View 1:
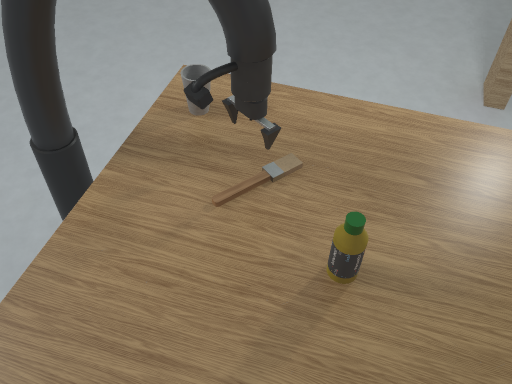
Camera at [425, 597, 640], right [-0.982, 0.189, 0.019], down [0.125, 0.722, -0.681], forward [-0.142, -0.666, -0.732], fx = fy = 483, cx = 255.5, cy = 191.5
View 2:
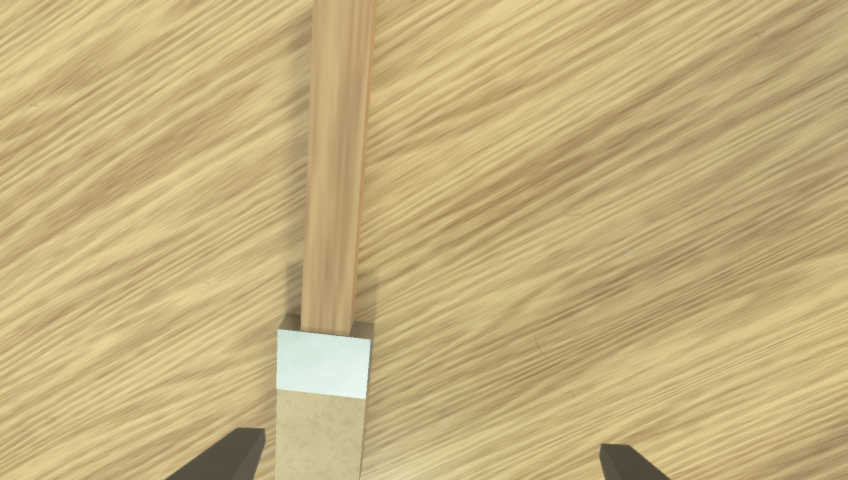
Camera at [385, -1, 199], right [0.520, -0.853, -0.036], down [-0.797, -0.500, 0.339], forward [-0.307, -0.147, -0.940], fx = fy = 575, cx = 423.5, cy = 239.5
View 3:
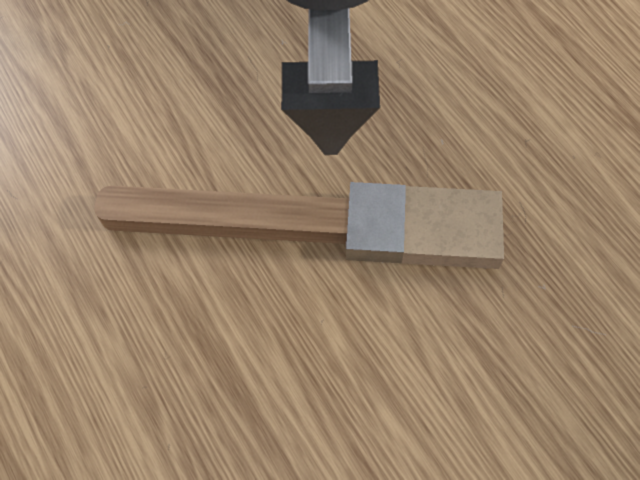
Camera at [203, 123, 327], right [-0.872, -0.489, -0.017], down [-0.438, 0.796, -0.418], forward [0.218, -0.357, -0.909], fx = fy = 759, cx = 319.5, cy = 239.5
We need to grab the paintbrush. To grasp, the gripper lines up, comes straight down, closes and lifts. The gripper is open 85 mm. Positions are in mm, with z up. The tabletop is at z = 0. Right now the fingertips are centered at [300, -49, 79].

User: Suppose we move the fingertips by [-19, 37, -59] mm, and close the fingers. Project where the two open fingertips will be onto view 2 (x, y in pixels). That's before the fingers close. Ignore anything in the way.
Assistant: [197, 314] and [437, 324]

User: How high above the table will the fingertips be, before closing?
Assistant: 20 mm

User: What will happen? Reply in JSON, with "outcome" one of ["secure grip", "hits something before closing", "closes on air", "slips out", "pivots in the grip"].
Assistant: {"outcome": "closes on air"}

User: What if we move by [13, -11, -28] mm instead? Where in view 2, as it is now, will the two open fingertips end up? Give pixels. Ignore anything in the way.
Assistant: [346, 360] and [634, 372]

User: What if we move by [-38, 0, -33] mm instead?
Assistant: [244, 449] and [502, 461]

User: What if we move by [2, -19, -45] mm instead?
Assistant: [359, 369] and [617, 380]

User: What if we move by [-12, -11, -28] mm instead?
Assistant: [308, 417] and [583, 429]

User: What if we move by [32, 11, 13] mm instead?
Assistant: [265, 347] and [666, 364]

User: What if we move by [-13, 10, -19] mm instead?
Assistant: [234, 409] and [527, 422]

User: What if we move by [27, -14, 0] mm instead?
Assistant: [366, 384] and [717, 399]
